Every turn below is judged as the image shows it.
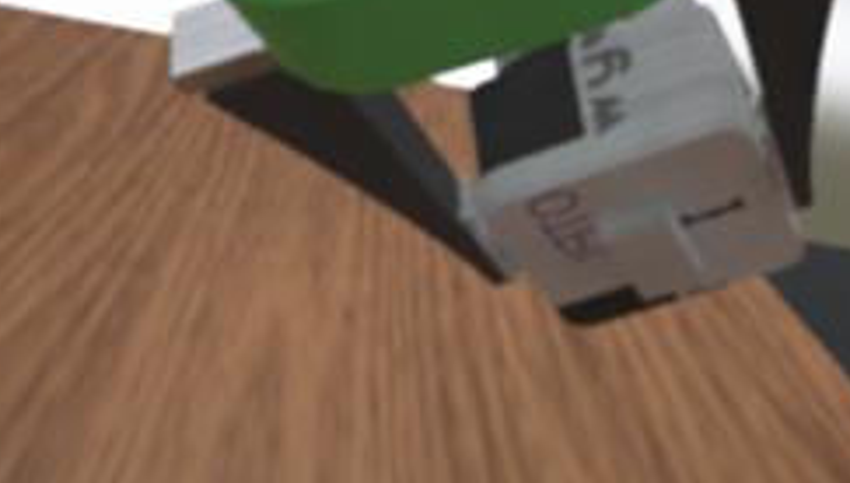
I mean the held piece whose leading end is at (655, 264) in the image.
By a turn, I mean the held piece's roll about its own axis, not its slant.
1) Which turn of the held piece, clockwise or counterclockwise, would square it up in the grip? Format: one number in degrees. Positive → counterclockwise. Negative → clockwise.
-4
